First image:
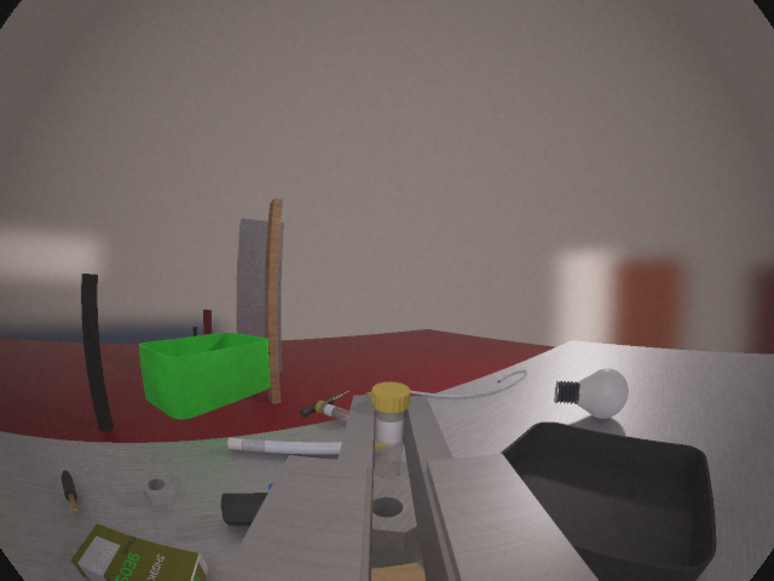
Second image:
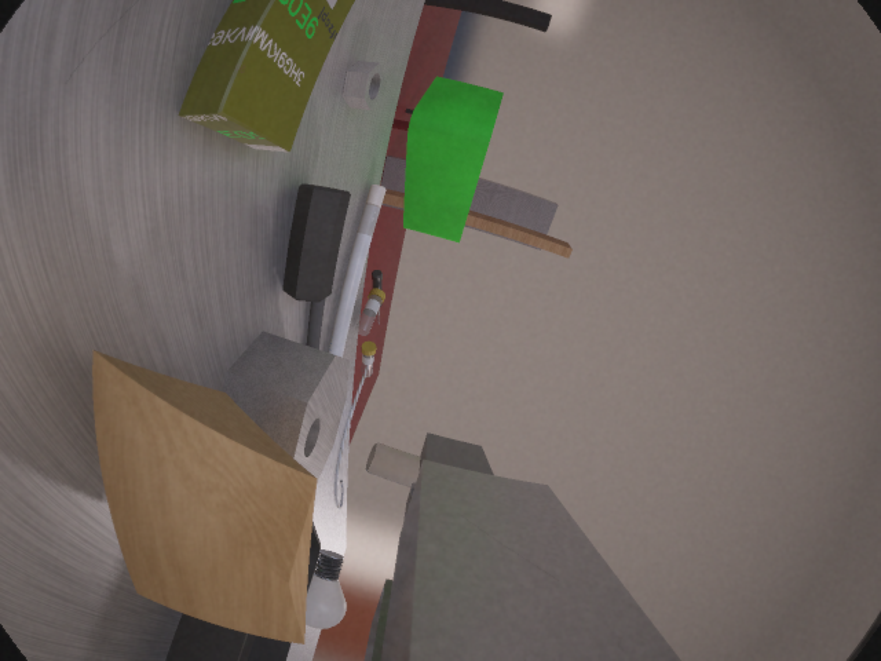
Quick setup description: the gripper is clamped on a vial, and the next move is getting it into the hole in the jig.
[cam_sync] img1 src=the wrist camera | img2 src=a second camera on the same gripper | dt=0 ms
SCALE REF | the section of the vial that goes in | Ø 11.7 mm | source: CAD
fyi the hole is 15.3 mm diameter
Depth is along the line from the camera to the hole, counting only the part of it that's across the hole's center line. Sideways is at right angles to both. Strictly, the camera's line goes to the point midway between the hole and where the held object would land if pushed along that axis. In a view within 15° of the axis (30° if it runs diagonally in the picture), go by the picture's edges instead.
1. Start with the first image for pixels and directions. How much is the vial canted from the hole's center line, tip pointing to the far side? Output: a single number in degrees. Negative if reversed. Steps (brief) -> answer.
Tip at (387, 471)
30 mm back along its center line: (390, 415)
If it were straight, that would be at (389, 411)
The difference has a component of 3.4 px to the near side
At about 1.02 px/mm, that's 3.4 / 1.02 = 3.3 mm
Its tail end leans asin(3.3 / 30) = 6° that way, so its tip points to the far side
Final answer: 6
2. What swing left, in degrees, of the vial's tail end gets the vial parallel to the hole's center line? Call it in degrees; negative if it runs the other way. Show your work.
Tip at (387, 471)
30 mm back along its center line: (390, 415)
If it were straight, that would be at (389, 411)
The difference has a component of 1.1 px right
At about 2.54 px/mm, that's 1.1 / 2.54 = 0.4 mm
Its tail end leans asin(0.4 / 30) = 1° that way, so its tip points left
Final answer: 1
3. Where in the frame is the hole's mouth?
(386, 506)
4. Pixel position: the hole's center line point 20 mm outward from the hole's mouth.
(387, 475)
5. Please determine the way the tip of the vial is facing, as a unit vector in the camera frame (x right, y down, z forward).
[-0.03, 0.99, 0.11]
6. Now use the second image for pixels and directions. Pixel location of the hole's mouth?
(312, 437)
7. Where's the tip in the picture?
(371, 457)
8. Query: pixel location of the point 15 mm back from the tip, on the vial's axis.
(411, 470)
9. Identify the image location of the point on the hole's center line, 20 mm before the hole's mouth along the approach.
(364, 455)
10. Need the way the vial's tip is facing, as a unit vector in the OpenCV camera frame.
[-0.96, -0.28, 0.09]
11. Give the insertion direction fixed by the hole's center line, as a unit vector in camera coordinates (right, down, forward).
[-0.96, -0.27, -0.02]
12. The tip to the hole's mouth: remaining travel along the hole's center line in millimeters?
22.3 mm
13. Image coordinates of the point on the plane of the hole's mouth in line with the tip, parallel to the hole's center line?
(312, 437)
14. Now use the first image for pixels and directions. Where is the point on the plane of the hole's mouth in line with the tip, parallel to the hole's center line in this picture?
(386, 506)
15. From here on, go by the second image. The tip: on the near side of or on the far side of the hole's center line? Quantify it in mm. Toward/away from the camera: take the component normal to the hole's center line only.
Far side, 0.1 mm
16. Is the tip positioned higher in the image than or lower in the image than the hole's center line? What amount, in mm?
Higher, 0.1 mm
